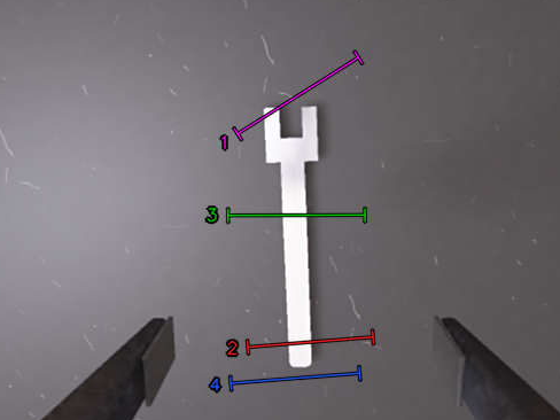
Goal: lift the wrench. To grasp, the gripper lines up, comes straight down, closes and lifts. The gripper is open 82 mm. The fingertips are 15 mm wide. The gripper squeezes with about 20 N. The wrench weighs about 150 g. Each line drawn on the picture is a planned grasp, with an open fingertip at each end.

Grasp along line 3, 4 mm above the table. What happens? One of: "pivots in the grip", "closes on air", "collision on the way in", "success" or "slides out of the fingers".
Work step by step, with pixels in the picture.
Open fingertips: (228, 215) and (365, 215)
Way in: clear.
The fingers overlap it by 4 mm from their tips.
Width at the pads: 13 mm
Once gripped, the pads press on it head-on.
Weight: about 150 g
Center of mass: (295, 229), 9 mm horizontally from the middle of where it's gripped
The pads can hold that.
Answer: success
